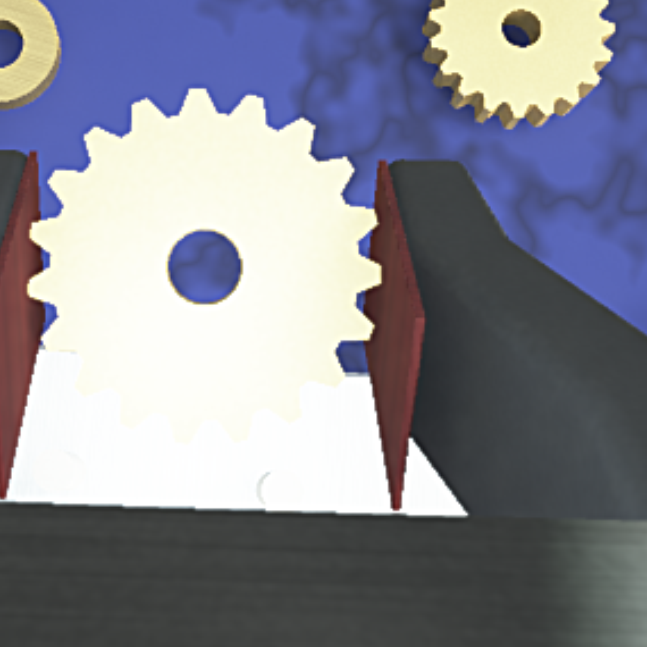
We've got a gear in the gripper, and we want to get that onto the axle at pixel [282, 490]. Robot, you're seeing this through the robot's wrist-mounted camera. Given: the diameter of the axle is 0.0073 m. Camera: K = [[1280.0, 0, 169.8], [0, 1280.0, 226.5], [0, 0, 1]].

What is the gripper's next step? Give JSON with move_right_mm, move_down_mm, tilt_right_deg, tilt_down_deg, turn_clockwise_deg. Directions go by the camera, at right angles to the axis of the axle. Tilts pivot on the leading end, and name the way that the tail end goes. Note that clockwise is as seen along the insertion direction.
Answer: {"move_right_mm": 14.0, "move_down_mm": 25.1, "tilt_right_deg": 0, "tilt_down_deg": -10, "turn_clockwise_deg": 0}

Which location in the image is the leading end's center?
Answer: [204, 266]

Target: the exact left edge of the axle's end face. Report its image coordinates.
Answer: [261, 490]

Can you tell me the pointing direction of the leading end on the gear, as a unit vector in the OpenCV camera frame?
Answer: [0.03, 0.02, 1.00]

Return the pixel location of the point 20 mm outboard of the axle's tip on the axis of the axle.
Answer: [291, 491]

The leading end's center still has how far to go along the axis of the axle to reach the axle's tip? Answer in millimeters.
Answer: Hard to tell from nearly end-on: about 74 to 98 mm. A look from the side would settle it.

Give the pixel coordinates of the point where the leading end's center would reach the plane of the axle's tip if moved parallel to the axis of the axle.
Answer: [202, 346]

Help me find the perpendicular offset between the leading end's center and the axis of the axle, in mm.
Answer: 29
